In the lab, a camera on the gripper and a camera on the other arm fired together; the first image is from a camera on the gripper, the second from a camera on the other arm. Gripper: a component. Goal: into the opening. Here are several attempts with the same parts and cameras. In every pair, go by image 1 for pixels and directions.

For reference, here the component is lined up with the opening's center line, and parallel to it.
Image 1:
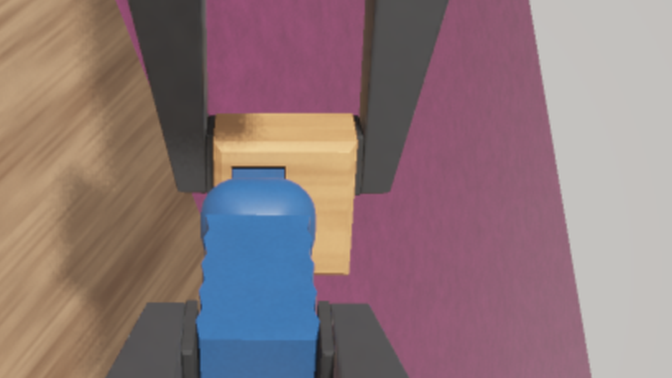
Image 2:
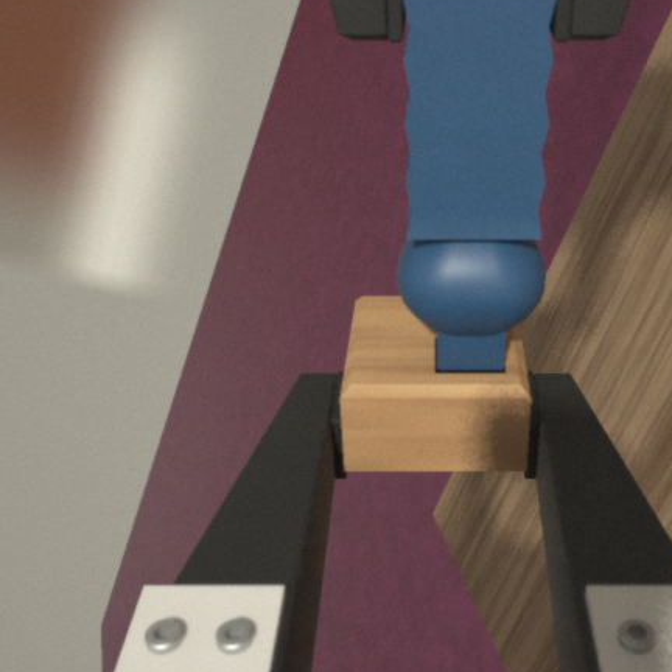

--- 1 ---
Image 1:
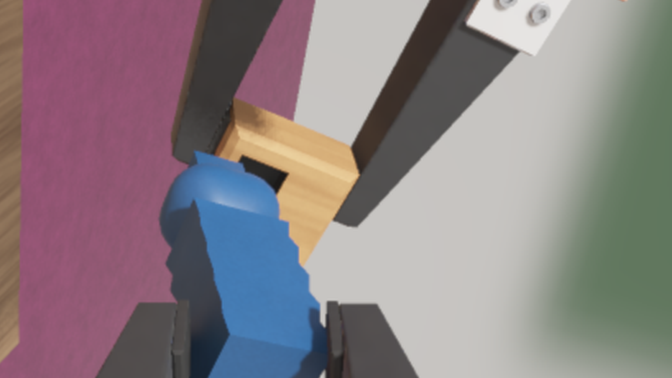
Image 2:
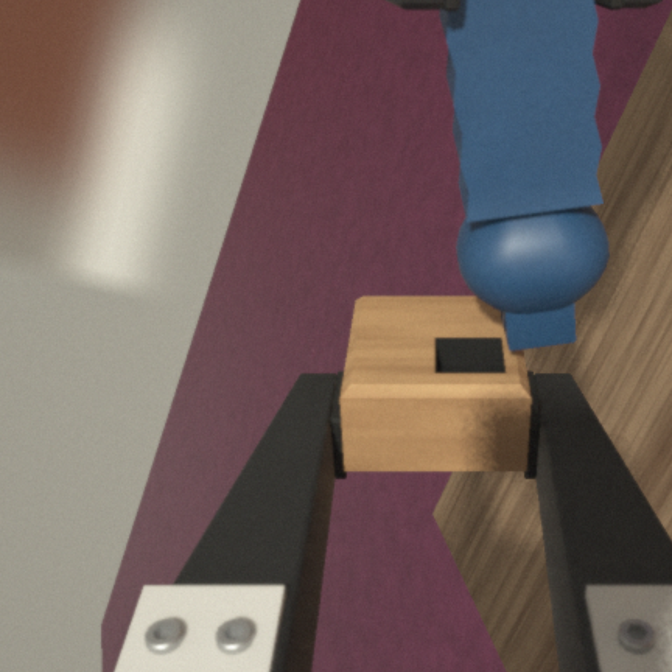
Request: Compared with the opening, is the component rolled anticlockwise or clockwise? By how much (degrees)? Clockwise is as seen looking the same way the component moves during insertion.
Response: 3° anticlockwise
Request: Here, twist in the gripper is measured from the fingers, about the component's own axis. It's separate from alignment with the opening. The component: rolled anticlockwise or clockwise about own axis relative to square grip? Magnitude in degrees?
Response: 23° clockwise
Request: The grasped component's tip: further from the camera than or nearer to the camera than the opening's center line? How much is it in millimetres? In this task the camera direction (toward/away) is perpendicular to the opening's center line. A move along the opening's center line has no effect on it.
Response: 5.6 mm nearer
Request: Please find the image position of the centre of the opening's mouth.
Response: (254, 185)
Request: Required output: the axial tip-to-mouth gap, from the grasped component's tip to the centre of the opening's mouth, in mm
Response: 4.5

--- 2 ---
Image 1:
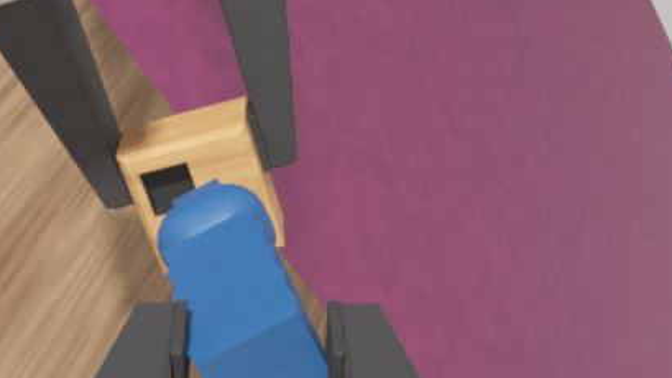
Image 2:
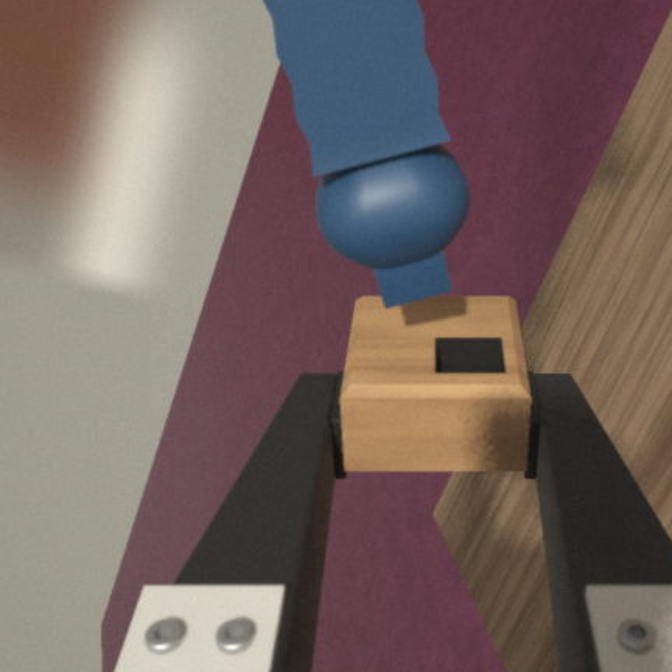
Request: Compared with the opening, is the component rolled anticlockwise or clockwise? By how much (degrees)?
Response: 9° anticlockwise
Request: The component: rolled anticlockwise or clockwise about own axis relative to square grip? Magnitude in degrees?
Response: 25° anticlockwise
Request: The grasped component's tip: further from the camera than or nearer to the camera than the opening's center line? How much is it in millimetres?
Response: 3.8 mm nearer
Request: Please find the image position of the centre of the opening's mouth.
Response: (170, 189)
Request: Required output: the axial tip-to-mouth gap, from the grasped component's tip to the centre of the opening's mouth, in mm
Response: 12.7

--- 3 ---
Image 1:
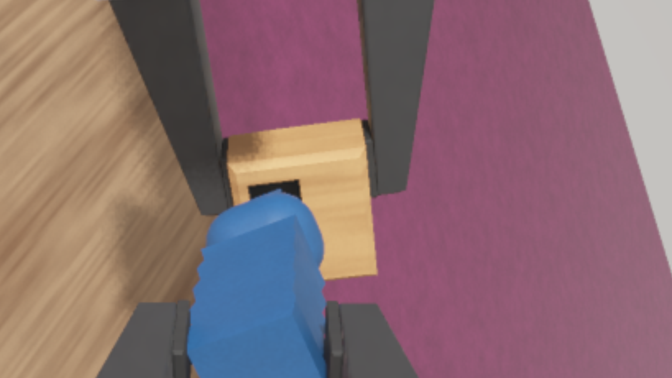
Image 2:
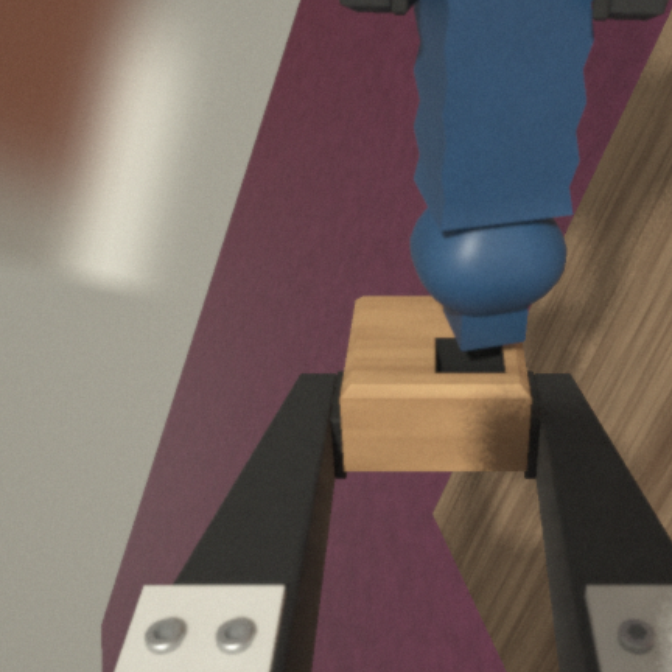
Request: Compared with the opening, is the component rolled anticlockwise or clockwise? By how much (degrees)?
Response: 15° anticlockwise
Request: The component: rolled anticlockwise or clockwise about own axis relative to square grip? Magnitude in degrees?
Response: 23° anticlockwise
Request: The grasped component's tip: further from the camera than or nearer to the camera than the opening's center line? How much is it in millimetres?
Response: 0.3 mm further
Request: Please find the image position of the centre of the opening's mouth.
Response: (276, 205)
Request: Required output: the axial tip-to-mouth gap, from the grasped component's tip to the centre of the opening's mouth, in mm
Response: 5.0

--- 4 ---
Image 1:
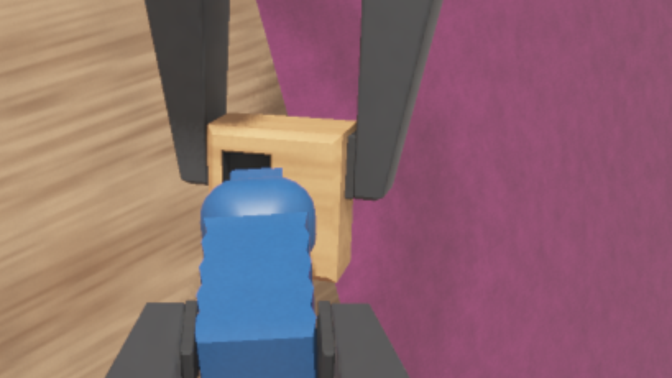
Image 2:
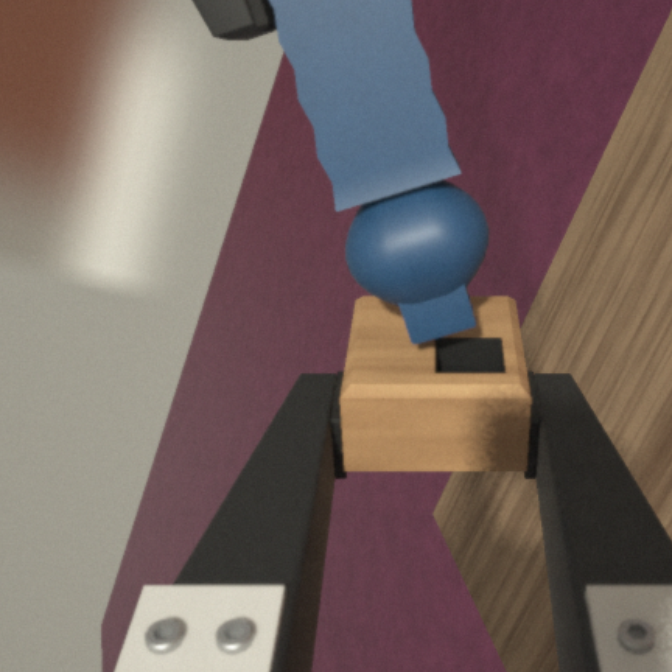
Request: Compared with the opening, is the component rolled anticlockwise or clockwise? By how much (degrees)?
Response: 3° anticlockwise
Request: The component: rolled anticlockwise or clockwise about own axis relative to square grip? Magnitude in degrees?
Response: 4° anticlockwise
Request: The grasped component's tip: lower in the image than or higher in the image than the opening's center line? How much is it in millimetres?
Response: 1.4 mm lower
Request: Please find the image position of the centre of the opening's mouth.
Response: (246, 177)
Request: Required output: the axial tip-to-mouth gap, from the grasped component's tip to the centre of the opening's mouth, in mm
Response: 4.5
